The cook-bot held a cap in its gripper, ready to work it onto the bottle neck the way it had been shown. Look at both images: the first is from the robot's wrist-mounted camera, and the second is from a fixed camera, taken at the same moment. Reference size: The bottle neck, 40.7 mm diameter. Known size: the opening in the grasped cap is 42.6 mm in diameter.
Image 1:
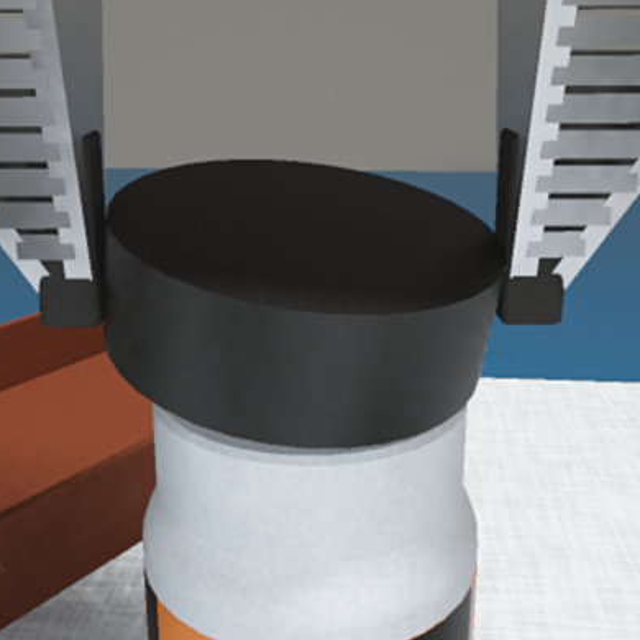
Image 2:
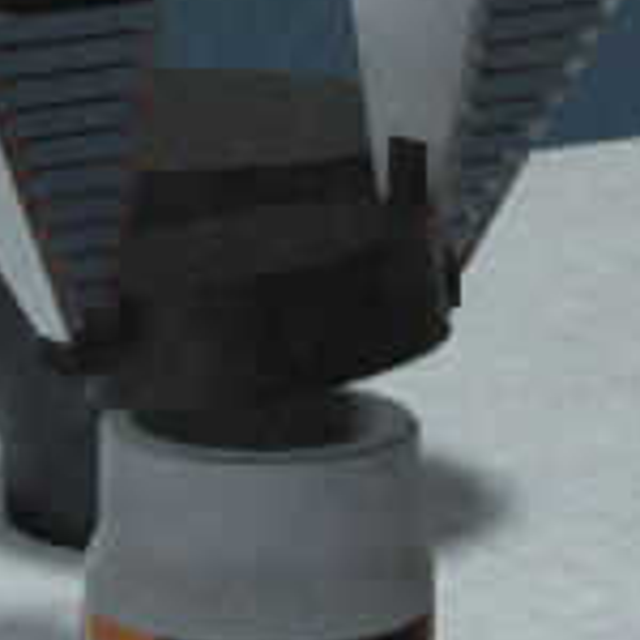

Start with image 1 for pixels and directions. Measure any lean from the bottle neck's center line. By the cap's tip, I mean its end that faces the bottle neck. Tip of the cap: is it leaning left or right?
Left.

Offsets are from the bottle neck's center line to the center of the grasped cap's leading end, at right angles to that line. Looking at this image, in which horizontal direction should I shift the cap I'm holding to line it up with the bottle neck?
To the right.

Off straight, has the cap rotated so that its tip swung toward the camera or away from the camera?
Away from the camera

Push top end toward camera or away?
away

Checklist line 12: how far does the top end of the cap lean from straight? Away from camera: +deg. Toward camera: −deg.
-8.4°
